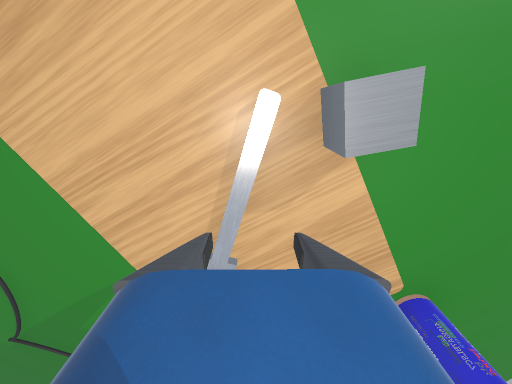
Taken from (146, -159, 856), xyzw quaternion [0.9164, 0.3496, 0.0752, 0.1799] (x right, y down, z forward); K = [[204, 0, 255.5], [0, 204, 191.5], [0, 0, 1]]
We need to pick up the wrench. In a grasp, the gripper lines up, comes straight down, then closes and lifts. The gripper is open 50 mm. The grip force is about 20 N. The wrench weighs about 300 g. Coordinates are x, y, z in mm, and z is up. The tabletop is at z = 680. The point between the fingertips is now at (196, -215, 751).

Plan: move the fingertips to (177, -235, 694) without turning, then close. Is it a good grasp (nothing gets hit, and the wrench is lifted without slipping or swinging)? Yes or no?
No
